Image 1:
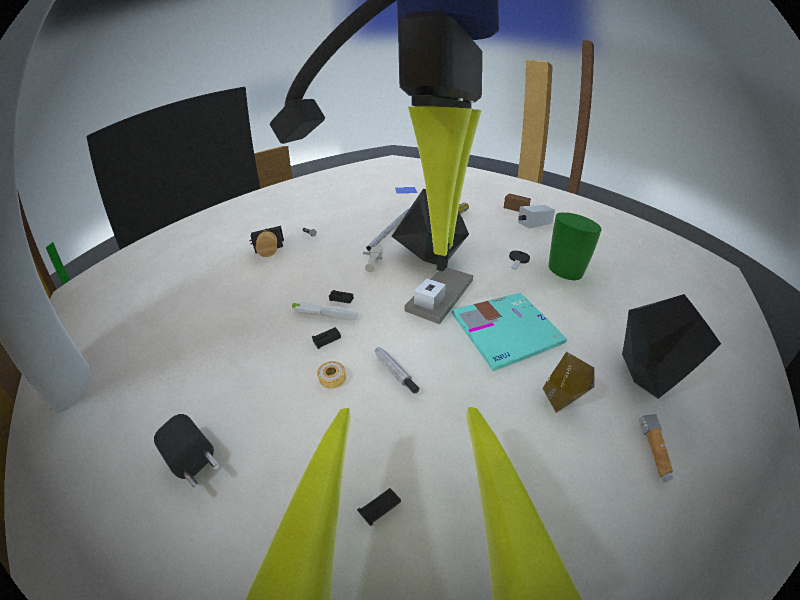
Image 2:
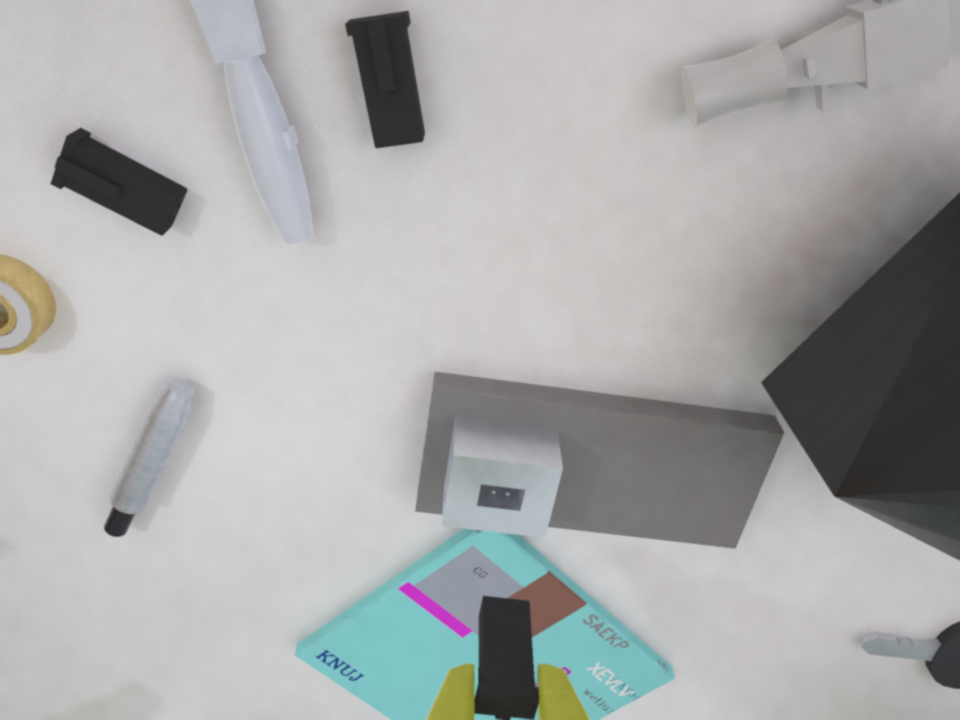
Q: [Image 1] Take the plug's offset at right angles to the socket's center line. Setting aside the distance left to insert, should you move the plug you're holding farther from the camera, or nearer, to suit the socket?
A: Farther

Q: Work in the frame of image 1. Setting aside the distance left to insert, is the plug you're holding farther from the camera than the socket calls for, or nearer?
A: Nearer

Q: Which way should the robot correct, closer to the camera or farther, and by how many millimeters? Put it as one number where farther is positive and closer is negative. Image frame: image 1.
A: +2.4 mm

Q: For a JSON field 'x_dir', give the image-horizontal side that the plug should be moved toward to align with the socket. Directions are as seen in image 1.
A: left

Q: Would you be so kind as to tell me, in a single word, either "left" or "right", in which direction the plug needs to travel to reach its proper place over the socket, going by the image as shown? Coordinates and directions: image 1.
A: left

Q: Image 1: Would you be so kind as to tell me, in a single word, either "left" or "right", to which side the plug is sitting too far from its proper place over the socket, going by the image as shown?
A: right

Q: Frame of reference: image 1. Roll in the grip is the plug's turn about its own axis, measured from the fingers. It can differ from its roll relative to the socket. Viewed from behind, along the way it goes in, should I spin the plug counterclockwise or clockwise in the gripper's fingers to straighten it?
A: counterclockwise

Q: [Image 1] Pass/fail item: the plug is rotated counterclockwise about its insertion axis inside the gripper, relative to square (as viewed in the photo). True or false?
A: False

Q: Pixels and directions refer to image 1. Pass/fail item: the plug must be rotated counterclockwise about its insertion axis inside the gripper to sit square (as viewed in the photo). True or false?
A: True
